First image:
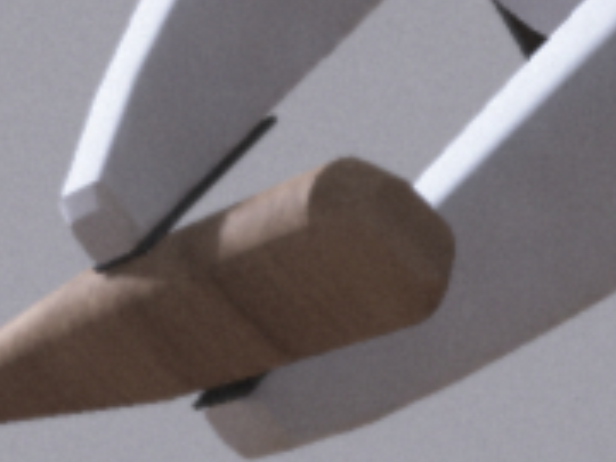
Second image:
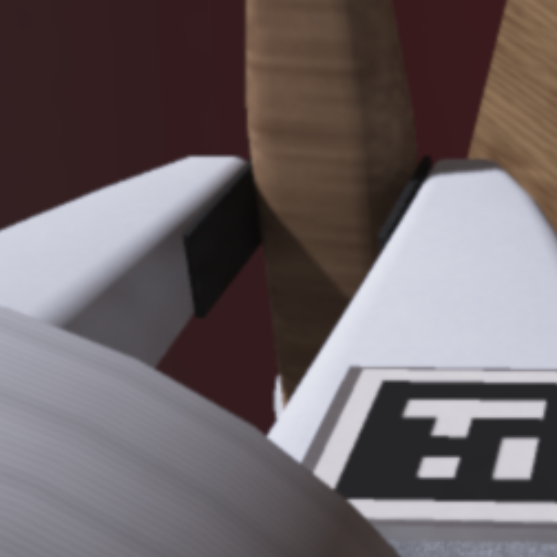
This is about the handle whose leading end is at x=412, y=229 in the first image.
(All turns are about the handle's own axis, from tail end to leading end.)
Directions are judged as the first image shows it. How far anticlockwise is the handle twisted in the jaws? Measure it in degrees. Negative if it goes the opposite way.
10

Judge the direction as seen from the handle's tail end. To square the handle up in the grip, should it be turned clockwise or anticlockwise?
anticlockwise

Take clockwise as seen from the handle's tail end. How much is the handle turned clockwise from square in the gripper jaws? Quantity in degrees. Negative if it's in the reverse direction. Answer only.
10
